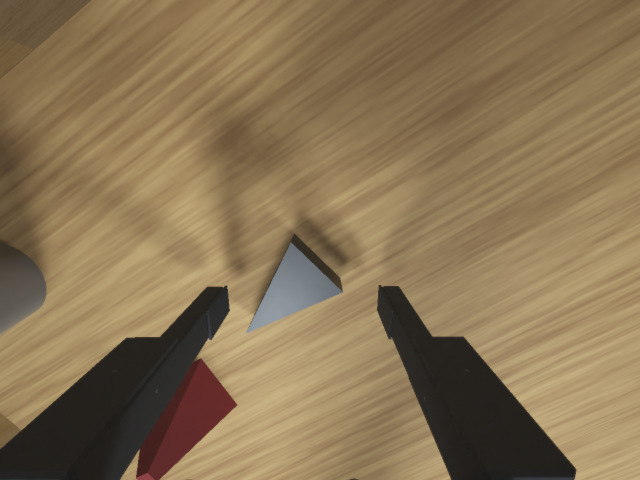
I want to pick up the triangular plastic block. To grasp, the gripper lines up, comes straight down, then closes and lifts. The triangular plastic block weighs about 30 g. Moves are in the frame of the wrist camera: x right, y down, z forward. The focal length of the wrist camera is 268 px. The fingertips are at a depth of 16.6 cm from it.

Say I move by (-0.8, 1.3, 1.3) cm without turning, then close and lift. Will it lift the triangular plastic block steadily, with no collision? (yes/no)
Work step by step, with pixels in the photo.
Open fingertips: (223, 312) and (360, 312)
Their height above the table: 1.4 cm
Way in: clear.
The fingers overlap it by 0.8 cm from their tips.
Width at the pads: 3.2 cm
Once gripped, the pads press on it about 20° from head-on.
Weight: about 30 g
Center of mass: (294, 283), 2.3 cm horizontally from the middle of where it's gripped
The pads can hold that.
Answer: yes

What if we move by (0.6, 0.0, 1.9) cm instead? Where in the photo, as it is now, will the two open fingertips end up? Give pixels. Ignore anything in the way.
(247, 291) and (380, 291)

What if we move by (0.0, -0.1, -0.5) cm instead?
(225, 298) and (379, 298)

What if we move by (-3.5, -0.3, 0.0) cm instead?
(172, 293) and (321, 293)

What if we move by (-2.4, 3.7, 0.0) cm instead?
(189, 358) and (338, 357)
